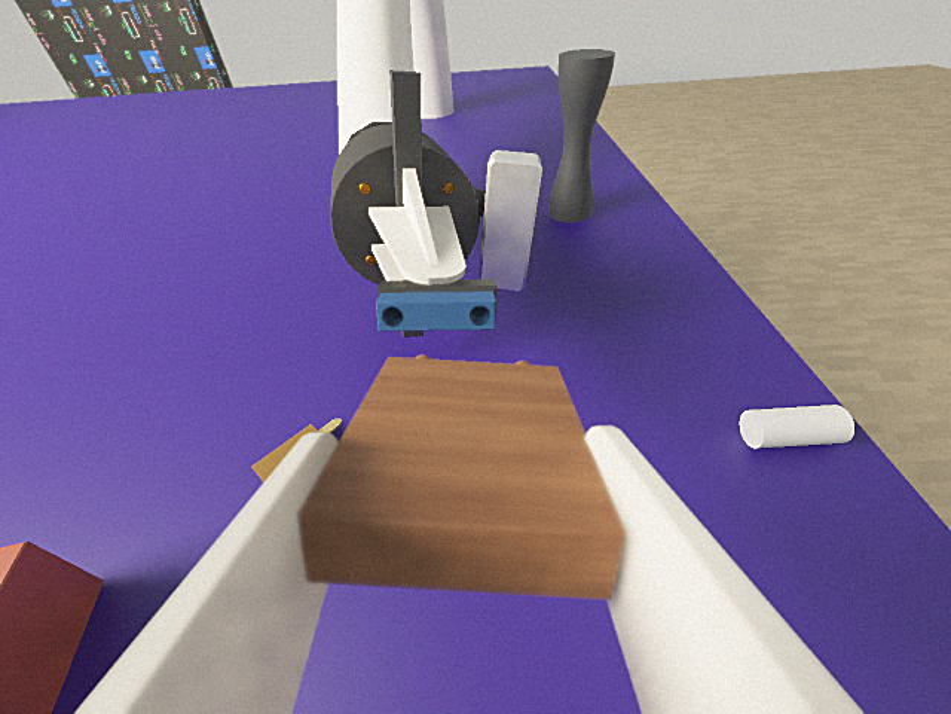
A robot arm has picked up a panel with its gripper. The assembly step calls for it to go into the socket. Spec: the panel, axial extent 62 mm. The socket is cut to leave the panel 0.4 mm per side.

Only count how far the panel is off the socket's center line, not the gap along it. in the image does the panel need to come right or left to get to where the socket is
left
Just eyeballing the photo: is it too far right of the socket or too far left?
It's too far right.
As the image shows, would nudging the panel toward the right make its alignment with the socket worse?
Yes
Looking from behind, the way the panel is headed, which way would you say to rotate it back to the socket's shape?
Counterclockwise.
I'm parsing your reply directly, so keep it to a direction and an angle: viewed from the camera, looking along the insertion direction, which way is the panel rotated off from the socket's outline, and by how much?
clockwise 3.2°
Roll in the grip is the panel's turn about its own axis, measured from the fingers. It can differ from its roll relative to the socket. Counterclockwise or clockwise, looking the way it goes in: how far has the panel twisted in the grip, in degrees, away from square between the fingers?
clockwise, 3.3 degrees
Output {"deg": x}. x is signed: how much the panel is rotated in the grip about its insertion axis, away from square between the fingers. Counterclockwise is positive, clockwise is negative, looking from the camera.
{"deg": -3.3}
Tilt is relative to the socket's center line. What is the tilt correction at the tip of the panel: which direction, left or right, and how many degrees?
Left, 3.4°
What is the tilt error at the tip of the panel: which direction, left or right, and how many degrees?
Right, 3.4°
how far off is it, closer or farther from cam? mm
farther, 8 mm
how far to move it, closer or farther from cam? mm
closer, 8 mm
